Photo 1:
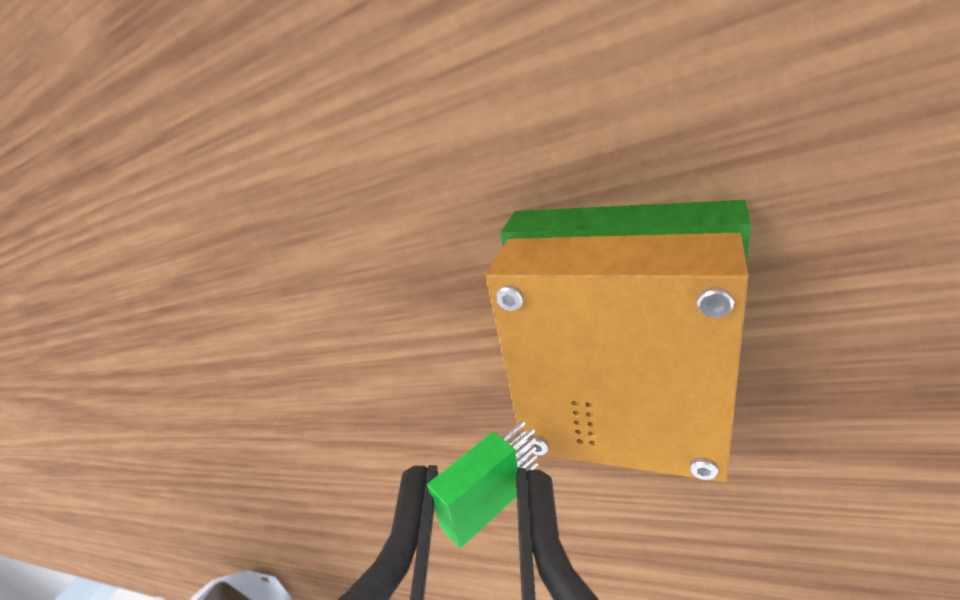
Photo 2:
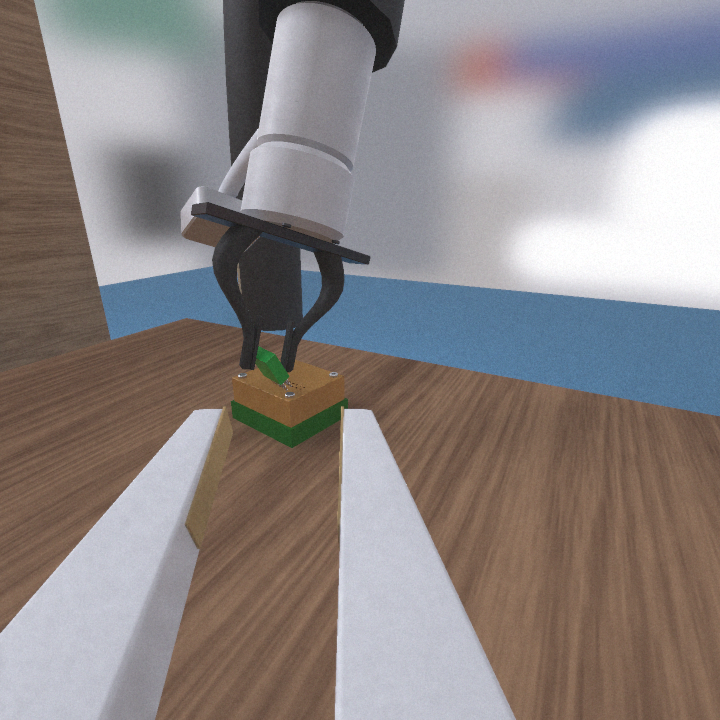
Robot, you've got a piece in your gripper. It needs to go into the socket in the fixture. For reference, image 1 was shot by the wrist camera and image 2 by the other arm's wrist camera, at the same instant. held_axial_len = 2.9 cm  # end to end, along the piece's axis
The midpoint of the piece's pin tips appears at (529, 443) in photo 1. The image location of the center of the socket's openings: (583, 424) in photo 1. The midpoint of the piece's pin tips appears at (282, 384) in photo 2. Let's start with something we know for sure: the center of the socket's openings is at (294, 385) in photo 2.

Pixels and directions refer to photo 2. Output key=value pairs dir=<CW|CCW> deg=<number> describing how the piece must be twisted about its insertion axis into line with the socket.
dir=CCW deg=6

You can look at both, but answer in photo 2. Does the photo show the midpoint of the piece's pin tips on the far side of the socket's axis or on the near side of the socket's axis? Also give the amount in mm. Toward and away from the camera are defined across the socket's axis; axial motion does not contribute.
near side, 11 mm

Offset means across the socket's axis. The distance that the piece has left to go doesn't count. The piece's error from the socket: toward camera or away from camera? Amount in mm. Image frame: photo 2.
Toward camera, 11 mm.

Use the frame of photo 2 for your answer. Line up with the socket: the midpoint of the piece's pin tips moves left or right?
right

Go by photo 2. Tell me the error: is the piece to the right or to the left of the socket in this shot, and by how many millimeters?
To the left, 8 millimeters

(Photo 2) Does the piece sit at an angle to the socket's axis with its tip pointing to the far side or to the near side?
far side

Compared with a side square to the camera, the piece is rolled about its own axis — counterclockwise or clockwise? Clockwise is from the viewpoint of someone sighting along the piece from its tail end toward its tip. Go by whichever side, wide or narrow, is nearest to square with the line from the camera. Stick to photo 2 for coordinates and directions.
counterclockwise

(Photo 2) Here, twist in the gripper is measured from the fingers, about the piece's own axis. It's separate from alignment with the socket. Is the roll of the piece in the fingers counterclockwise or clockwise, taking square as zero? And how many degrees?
counterclockwise, 12°

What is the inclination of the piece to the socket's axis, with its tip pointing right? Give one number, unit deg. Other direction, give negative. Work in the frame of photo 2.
22
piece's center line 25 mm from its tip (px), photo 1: (457, 505)
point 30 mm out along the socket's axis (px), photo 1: (560, 526)
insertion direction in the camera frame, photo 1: [0.33, -0.54, 0.77]
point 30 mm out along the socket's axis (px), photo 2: (292, 344)
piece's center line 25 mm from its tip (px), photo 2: (264, 358)
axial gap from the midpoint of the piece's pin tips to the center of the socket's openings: 6 mm
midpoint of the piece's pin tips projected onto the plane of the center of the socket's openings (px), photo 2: (282, 393)
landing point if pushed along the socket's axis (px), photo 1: (535, 425)

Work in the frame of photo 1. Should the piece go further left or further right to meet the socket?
right

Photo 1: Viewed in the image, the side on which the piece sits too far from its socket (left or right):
Left

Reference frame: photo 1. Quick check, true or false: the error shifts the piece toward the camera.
False

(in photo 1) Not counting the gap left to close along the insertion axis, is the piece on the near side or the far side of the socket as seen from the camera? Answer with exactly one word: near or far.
far

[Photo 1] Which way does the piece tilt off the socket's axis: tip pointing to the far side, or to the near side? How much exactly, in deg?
near side, 9°
